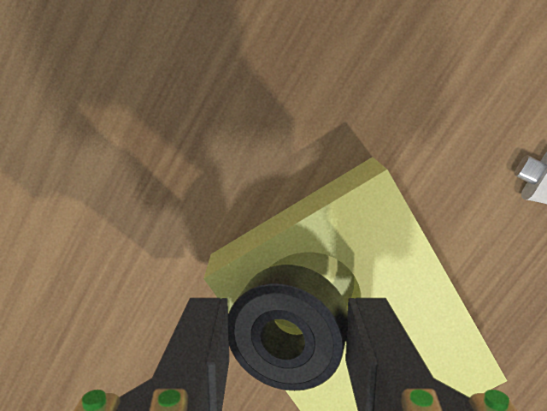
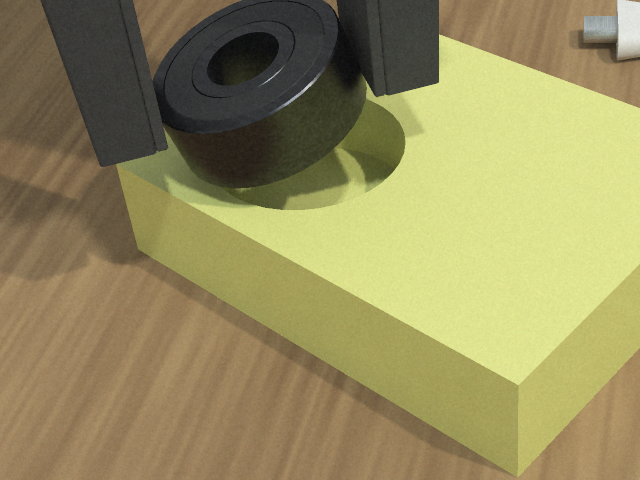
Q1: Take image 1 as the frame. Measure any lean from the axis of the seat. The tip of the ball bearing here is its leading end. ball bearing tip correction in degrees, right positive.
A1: -16
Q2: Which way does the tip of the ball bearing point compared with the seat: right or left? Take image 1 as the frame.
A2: Right
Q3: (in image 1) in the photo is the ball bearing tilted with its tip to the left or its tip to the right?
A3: right
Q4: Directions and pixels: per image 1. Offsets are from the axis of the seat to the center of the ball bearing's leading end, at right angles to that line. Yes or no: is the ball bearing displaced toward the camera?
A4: Yes
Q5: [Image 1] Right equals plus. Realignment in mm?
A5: 5.2 mm
